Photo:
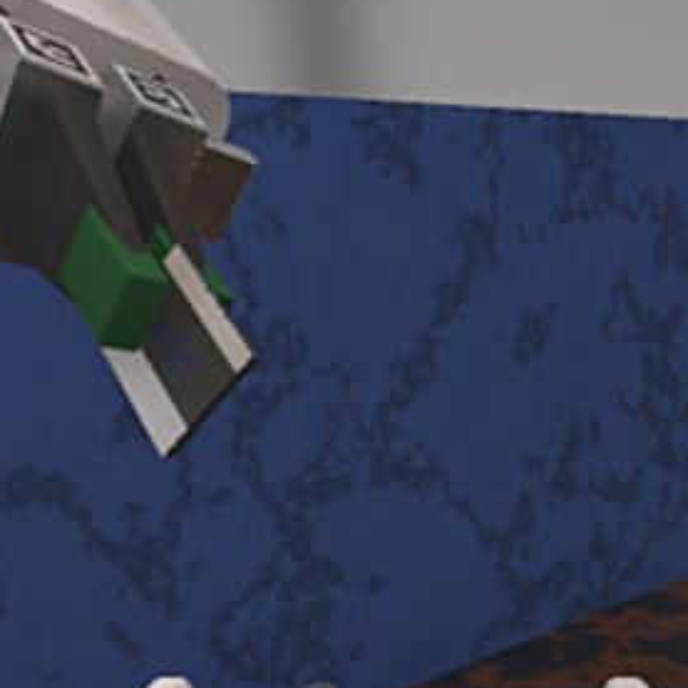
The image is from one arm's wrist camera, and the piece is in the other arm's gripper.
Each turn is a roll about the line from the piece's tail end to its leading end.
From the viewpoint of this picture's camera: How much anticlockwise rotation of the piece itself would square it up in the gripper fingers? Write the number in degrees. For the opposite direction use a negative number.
16
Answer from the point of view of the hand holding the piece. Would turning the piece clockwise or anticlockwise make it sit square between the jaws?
Clockwise
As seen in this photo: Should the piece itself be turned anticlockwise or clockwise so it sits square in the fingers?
Anticlockwise
